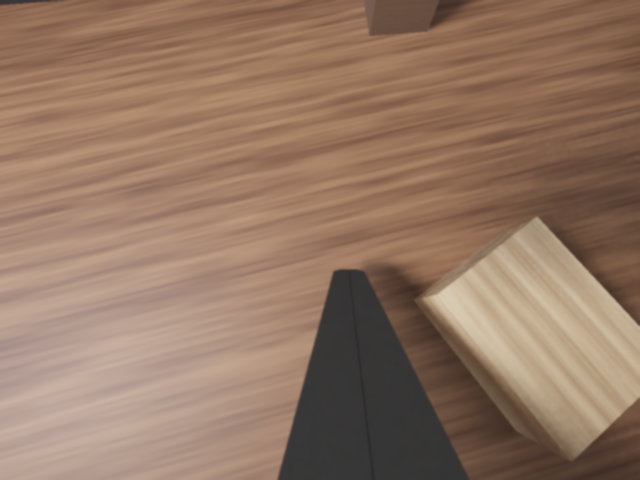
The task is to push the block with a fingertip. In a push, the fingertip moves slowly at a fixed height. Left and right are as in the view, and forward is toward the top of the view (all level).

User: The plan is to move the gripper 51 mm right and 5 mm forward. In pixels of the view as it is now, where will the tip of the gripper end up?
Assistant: [492, 259]

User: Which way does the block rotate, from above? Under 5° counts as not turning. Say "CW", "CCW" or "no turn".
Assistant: CW
